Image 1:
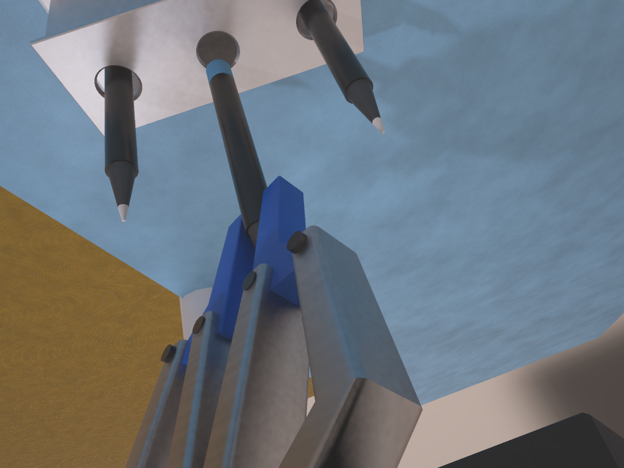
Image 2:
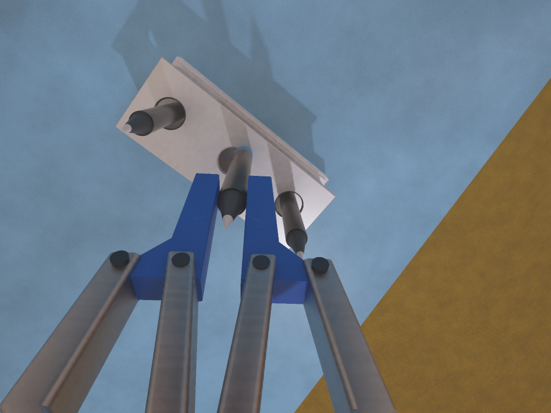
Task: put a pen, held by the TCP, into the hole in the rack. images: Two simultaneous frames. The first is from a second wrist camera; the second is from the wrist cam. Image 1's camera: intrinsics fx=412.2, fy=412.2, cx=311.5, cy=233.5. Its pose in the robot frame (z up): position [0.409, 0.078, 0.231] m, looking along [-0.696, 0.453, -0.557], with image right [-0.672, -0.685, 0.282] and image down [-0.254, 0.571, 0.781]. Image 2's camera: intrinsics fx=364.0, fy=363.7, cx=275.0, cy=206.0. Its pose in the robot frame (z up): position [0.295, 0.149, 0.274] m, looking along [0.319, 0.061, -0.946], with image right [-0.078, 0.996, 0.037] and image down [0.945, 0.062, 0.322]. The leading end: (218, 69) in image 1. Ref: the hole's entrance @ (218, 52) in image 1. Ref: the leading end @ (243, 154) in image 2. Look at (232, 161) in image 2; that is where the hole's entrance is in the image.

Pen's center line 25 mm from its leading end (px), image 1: (228, 106)
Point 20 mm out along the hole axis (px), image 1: (226, 81)
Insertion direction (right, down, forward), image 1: [-0.28, -0.78, 0.56]
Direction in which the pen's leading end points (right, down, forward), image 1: [-0.28, -0.78, 0.56]
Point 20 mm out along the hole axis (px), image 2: (229, 169)
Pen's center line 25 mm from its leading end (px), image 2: (241, 164)
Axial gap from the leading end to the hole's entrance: 0.1 mm
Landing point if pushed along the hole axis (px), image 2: (243, 154)
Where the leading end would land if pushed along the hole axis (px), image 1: (218, 69)

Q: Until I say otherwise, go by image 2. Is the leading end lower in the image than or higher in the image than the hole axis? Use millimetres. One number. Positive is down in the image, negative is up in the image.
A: -3.7

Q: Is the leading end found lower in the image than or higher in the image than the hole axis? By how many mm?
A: 3.7 mm higher

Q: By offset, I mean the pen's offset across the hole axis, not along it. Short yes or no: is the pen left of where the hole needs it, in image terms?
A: No

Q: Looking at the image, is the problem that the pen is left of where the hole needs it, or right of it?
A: It's right of it.

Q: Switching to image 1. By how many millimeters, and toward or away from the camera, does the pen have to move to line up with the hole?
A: 7.2 mm toward the camera.

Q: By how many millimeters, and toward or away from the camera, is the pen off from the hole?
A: 7.2 mm away from the camera.
